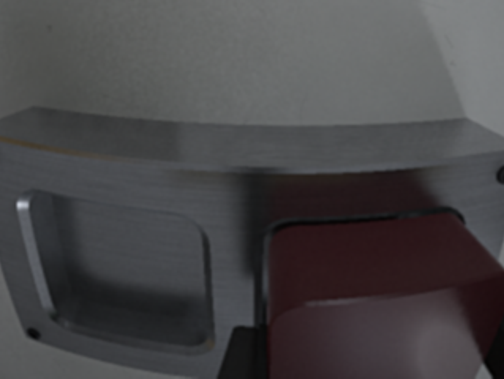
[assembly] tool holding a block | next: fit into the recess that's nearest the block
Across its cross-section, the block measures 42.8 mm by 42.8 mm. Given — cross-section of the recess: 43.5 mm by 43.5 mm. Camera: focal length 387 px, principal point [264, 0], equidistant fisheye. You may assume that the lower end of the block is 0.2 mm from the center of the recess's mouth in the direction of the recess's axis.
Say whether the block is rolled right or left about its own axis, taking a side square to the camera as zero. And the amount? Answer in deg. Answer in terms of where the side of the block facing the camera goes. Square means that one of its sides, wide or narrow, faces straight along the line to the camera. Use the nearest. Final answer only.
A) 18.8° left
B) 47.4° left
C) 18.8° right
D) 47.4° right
C
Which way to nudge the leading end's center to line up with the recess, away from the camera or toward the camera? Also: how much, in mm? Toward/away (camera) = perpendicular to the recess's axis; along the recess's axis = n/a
away, 0.4 mm
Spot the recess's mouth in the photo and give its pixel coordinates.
[358, 297]
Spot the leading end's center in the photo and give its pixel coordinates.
[362, 295]
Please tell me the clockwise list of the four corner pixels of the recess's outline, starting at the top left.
[263, 225], [462, 210], [427, 341], [261, 356]
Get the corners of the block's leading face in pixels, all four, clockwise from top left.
[271, 227], [461, 210], [429, 337], [268, 354]
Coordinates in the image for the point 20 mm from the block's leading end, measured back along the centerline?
[382, 355]
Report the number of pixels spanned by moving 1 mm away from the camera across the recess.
2.8
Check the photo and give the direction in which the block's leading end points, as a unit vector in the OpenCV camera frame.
[0.01, 0.04, 1.00]
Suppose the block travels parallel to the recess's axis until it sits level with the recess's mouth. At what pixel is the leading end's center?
[362, 294]
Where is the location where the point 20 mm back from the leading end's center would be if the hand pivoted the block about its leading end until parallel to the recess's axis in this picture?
[382, 355]
